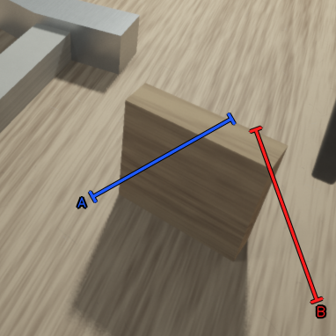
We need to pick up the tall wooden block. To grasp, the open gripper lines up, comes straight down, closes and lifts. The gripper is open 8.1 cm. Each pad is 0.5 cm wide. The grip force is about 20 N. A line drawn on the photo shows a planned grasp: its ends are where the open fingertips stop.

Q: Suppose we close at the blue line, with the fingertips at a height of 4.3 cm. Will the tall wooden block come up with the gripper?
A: Yes.
